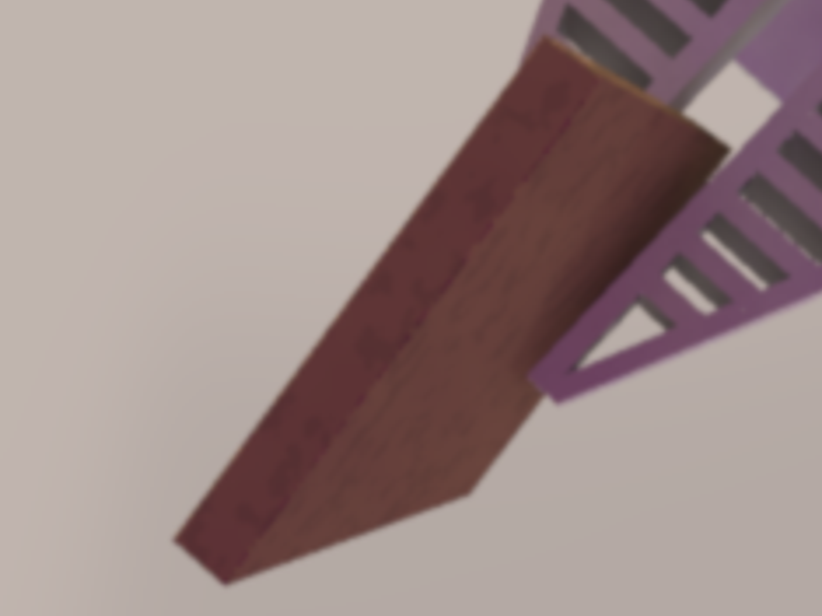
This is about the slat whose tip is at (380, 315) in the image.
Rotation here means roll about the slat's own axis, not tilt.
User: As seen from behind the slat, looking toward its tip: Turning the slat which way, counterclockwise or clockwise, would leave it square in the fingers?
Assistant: counterclockwise
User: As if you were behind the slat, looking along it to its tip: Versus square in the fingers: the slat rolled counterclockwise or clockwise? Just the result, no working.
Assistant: clockwise
